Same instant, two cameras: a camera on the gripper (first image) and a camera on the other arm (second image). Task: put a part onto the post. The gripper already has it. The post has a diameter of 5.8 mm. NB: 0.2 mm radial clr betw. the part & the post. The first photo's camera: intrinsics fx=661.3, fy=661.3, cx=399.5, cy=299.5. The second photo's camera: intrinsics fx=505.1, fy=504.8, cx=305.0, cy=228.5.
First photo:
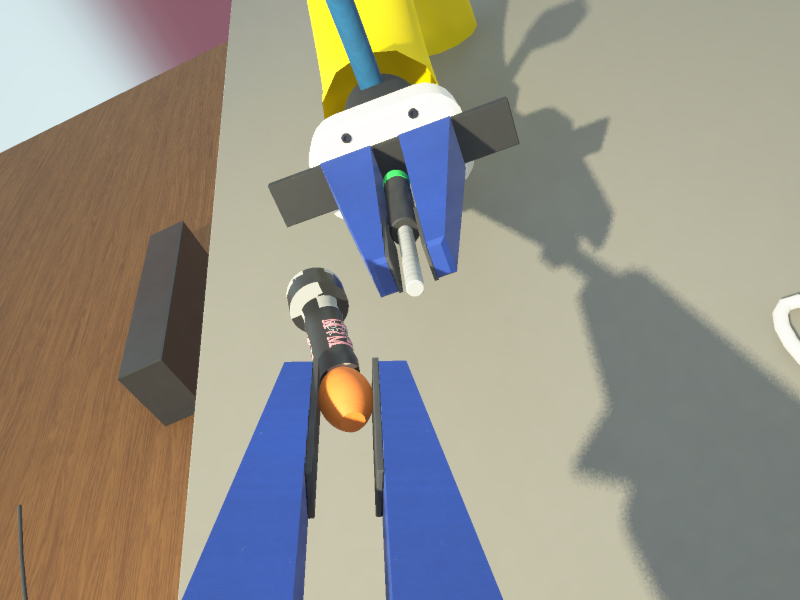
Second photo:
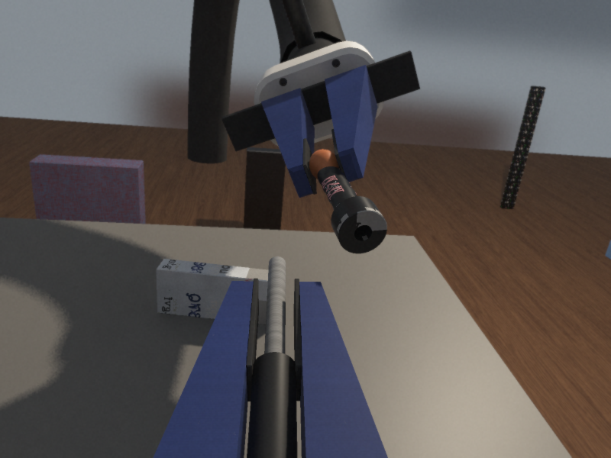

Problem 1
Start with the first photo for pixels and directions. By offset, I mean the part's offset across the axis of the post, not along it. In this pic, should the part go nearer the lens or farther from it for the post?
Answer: Farther
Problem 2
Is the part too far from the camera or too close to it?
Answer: Too close to the camera, by 1.2 mm.
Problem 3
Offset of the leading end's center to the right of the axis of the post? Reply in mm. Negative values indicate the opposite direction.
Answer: -30.9
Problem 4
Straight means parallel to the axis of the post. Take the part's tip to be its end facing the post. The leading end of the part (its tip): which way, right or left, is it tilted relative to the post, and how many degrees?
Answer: Left, 10°
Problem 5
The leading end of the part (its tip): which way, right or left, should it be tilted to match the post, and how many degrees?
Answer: Right, 10°
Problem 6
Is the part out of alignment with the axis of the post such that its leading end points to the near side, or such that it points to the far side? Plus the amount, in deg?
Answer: Far side, 1°
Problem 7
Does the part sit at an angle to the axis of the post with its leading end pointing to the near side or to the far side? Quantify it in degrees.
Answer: Far side, 1°
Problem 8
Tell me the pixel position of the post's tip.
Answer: [415, 289]
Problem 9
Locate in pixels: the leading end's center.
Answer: [315, 292]
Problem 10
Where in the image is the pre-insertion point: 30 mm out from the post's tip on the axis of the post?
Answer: [424, 340]
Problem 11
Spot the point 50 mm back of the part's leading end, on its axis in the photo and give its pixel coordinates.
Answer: [341, 384]
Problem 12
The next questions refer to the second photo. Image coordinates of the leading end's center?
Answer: [363, 233]
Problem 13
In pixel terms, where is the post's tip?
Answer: [277, 262]
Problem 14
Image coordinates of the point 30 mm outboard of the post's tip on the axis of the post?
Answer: [278, 216]
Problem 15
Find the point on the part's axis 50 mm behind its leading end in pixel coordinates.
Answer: [327, 171]
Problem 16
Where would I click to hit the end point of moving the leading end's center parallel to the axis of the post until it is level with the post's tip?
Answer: [364, 236]
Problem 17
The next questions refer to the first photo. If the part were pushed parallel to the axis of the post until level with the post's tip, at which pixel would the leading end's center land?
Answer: [315, 289]
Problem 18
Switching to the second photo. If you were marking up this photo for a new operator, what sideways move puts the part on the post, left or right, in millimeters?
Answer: Left, 30.1 mm
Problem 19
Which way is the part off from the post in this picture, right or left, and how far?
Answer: Right, 30.1 mm
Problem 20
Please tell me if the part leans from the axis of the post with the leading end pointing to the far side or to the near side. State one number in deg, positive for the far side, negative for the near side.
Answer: -1
